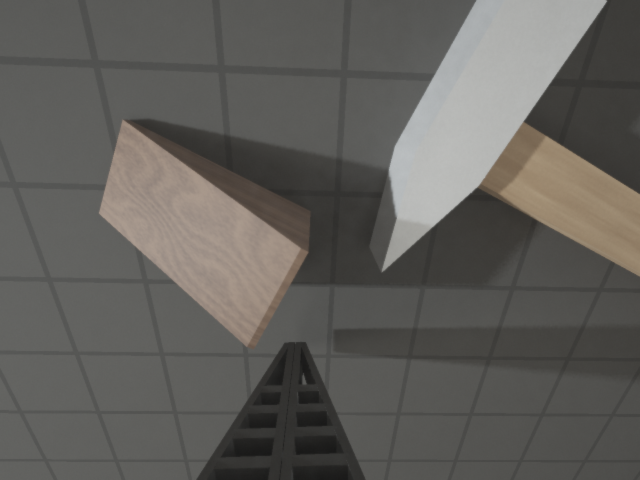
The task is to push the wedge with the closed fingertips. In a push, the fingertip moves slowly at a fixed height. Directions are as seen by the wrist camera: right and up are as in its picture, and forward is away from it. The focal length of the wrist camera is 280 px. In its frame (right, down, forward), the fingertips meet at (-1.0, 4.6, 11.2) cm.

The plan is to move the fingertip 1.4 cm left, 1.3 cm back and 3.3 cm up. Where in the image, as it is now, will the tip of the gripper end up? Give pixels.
(252, 276)

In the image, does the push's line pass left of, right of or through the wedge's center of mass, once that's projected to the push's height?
Through it

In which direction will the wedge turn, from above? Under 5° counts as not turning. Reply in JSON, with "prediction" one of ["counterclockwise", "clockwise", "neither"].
{"prediction": "neither"}

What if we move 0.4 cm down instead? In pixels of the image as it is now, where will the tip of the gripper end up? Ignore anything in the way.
(296, 364)
